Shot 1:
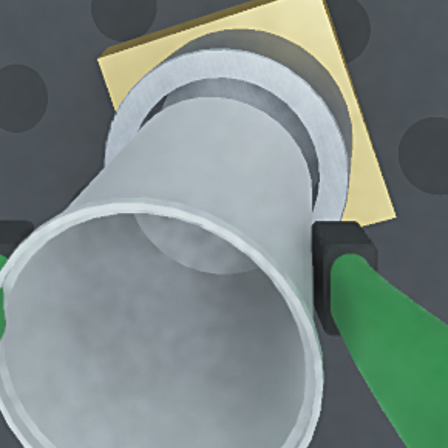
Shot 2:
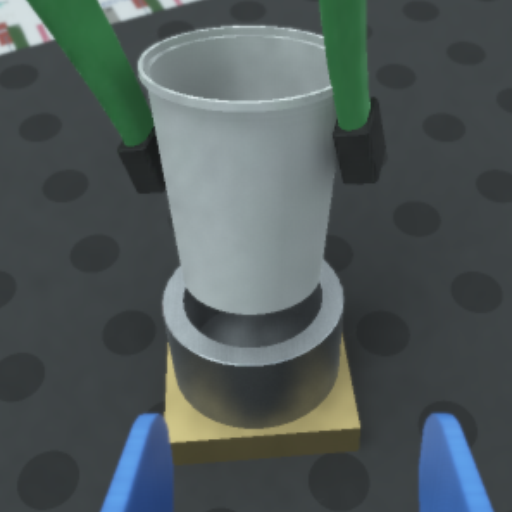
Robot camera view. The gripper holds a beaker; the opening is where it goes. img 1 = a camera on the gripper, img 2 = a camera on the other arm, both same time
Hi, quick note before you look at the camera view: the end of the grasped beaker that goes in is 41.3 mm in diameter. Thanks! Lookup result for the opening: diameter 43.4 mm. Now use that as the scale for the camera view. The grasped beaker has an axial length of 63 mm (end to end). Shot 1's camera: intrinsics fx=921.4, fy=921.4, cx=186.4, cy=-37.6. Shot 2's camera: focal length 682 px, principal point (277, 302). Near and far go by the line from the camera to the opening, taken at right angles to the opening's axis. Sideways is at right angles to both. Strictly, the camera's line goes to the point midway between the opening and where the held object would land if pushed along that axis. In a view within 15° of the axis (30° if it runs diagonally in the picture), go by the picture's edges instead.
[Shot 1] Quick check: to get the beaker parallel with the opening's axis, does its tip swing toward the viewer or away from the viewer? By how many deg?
away, 6°
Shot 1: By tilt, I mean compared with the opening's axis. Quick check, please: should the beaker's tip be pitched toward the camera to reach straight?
No
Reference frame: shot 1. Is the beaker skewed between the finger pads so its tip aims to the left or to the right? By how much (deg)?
right, 12°
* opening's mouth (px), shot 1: (223, 171)
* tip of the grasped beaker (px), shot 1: (216, 188)
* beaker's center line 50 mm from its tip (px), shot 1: (165, 317)
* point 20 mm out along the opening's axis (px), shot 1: (207, 200)
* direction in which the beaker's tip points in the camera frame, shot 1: [0.20, -0.19, 0.96]
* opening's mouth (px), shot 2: (252, 295)
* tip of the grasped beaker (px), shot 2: (252, 270)
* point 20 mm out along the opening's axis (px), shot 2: (249, 245)
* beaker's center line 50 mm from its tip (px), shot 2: (248, 111)
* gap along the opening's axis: 0.010 m
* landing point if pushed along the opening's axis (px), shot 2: (253, 293)
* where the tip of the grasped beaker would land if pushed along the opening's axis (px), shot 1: (223, 174)
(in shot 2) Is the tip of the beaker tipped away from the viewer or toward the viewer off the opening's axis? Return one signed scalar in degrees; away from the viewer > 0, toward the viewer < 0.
-6
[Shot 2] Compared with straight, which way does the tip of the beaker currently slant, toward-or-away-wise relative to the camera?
Toward the camera
